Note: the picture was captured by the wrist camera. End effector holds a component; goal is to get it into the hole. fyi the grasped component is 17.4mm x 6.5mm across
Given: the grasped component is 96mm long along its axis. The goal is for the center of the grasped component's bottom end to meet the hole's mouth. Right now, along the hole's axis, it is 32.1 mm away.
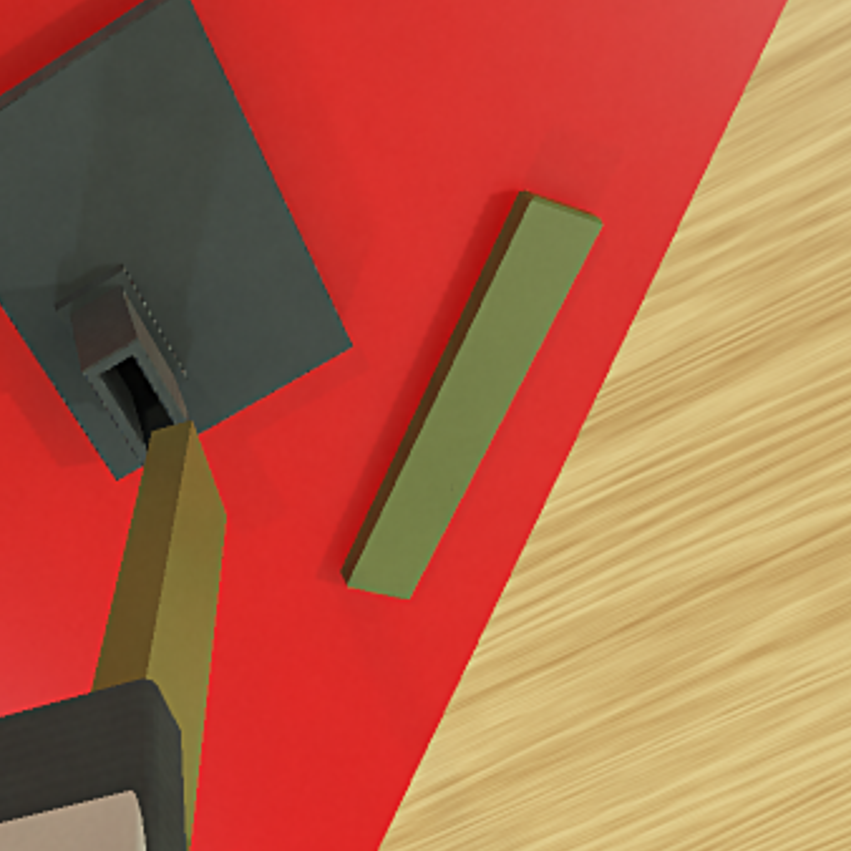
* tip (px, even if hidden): [190, 471]
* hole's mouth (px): [140, 405]
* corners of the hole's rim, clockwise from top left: [99, 375], [133, 355], [180, 434], [148, 453]
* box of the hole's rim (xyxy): [99, 355, 180, 453]
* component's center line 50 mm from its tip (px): [158, 664]
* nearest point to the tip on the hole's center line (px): [165, 488]
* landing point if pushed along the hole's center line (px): [162, 390]

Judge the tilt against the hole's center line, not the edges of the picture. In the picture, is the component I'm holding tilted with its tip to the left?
No

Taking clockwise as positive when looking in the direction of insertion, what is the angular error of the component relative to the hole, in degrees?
9.2°

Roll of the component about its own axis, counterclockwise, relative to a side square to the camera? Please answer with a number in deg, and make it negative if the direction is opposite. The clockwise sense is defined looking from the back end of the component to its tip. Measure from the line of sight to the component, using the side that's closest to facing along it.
27.2

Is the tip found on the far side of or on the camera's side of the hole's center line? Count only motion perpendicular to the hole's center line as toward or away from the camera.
camera's side

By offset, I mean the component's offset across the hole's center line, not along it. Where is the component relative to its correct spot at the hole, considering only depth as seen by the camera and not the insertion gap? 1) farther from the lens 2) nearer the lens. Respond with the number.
2
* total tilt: 13.5 deg
